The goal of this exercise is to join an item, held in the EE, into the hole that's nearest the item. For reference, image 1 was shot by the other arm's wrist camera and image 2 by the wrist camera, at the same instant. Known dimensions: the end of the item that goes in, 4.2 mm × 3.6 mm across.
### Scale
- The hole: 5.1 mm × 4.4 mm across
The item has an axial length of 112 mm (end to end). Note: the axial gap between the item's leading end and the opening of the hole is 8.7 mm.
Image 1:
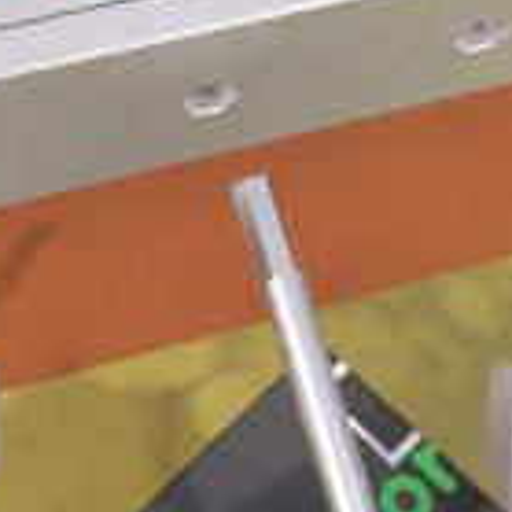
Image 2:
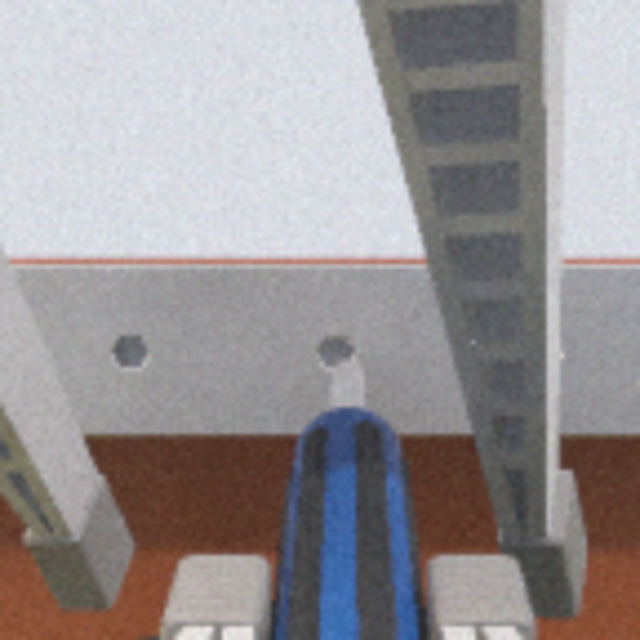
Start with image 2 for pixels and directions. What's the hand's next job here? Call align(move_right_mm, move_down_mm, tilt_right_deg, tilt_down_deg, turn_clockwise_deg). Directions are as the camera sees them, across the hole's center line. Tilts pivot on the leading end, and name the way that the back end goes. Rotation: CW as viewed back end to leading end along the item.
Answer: align(-1.7, -2.2, 0, -9, 0)
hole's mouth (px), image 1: (209, 99)
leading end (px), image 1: (251, 183)
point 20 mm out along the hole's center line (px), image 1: (271, 282)
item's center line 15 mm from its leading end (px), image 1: (297, 331)
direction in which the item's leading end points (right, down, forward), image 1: [-0.28, -0.93, 0.24]
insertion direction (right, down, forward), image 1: [-0.29, -0.87, 0.39]
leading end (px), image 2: (348, 373)
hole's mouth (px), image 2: (336, 353)
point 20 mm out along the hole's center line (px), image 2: (334, 362)
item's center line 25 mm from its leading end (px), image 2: (348, 422)
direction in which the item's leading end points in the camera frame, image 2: [0.00, -0.25, 0.97]
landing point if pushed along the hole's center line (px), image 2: (348, 368)
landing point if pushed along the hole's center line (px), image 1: (225, 107)
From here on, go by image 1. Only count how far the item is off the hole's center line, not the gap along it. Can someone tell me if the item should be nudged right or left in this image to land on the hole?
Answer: It should be nudged left.
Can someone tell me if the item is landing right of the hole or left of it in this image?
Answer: It's landing right of it.
